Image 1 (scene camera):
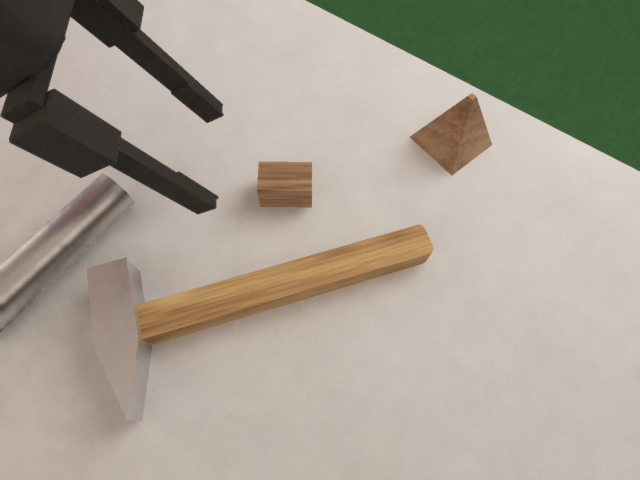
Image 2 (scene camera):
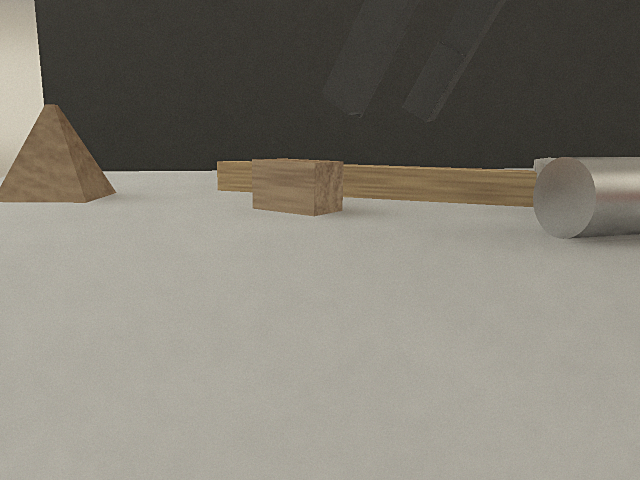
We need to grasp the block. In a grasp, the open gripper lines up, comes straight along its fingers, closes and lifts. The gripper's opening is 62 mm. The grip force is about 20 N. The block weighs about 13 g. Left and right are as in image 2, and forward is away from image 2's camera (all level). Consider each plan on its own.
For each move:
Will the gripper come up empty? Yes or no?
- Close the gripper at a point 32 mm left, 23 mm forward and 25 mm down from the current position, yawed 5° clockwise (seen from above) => No
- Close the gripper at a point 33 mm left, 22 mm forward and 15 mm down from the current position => Yes
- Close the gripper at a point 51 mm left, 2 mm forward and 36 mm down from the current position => Yes
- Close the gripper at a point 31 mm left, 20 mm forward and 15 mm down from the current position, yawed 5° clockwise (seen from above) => Yes
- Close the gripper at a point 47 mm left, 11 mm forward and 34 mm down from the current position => No
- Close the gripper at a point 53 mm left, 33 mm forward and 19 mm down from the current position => Yes
